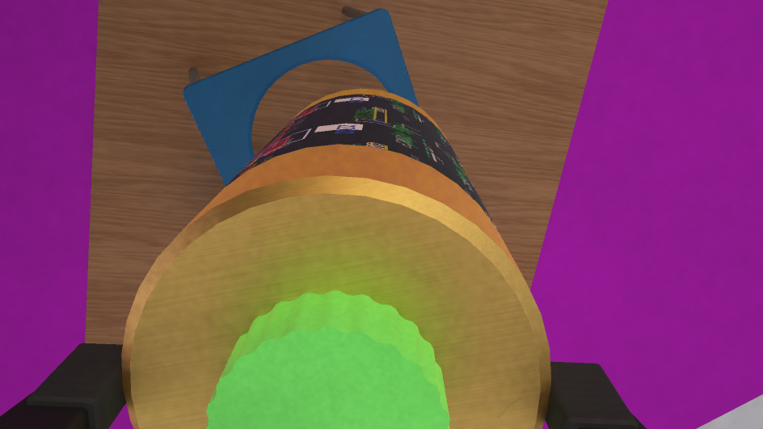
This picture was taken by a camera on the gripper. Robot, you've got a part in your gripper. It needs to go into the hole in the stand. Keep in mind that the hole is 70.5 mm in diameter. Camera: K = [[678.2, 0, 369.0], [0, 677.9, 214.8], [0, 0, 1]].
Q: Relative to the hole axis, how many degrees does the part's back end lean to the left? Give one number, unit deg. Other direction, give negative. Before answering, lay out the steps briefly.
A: Leading end at (363, 182)
50 mm back along its center line: (357, 224)
If it were straight, that would be at (408, 239)
The difference has a component of 49.6 px to the left
At about 3.57 px/mm, that's 49.6 / 3.57 = 13.9 mm
Its back end leans asin(13.9 / 50) = 16° that way, so its leading end points to the right
Final answer: 16
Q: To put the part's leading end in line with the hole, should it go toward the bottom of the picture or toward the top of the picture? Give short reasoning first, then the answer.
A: Leading end at (363, 182), hole at (328, 136)
Gap along the axis ≈ 90.9 mm
Pushed straight in, it lands at (313, 122)
Its miss has a component of 15.6 px toward the top of the picture
Scale that way ≈ 2.11 px/mm
Offset = 15.6 / 2.11 = 7.4 mm
Final answer: Down
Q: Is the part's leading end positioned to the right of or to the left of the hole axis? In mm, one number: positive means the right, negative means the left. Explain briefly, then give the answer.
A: Leading end at (363, 182), hole at (328, 136)
Gap along the axis ≈ 90.9 mm
Pushed straight in, it lands at (313, 122)
Its miss has a component of 14.1 px to the left
Scale that way ≈ 2.13 px/mm
Offset = 14.1 / 2.13 = 6.6 mm
Final answer: -6.6
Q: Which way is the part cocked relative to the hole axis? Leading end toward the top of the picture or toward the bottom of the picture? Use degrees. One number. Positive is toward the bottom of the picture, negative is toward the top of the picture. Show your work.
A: Leading end at (363, 182)
50 mm back along its center line: (357, 224)
If it were straight, that would be at (408, 239)
The difference has a component of 17.0 px toward the top of the picture
At about 3.41 px/mm, that's 17.0 / 3.41 = 5.0 mm
Its back end leans asin(5.0 / 50) = 6° that way, so its leading end points toward the bottom of the picture
Final answer: 6
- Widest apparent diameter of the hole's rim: 151 px
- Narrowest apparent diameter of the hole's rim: 143 px
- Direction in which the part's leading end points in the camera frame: [0.02, -0.27, 0.96]
